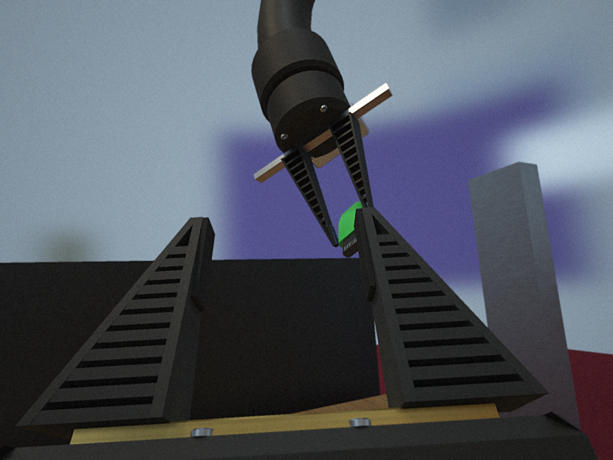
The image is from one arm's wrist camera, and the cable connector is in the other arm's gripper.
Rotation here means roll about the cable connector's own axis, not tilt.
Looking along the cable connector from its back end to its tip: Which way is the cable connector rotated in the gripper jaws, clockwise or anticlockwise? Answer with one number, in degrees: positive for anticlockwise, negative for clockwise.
-17.0
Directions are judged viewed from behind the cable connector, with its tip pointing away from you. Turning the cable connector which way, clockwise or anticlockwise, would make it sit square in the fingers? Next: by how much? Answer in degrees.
Anticlockwise, 17.0°
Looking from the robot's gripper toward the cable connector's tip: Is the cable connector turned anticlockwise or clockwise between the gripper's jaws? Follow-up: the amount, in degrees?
Clockwise, 17.0°
